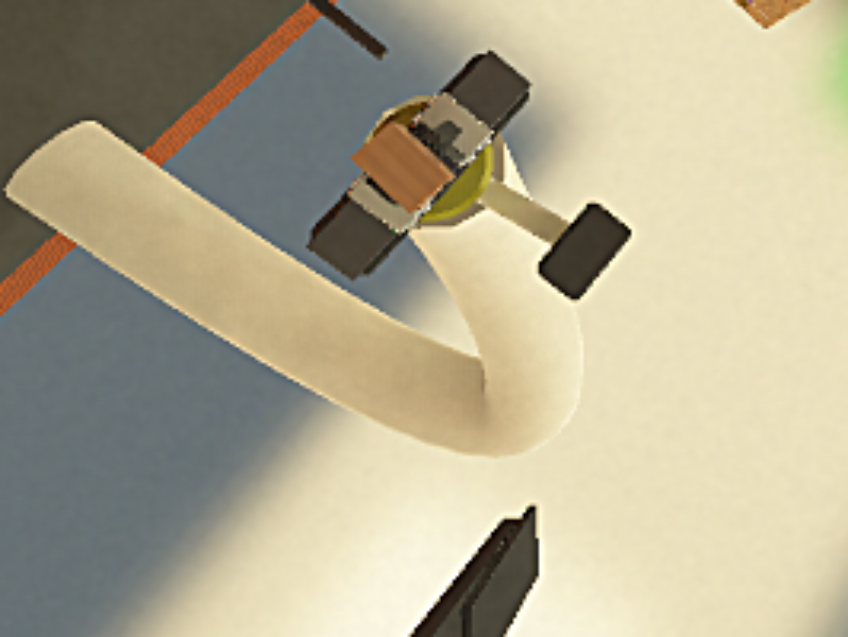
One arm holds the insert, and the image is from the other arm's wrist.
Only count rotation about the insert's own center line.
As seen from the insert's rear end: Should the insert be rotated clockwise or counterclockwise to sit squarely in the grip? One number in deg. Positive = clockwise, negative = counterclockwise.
6
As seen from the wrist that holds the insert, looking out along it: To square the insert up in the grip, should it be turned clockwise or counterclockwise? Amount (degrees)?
clockwise, 6°
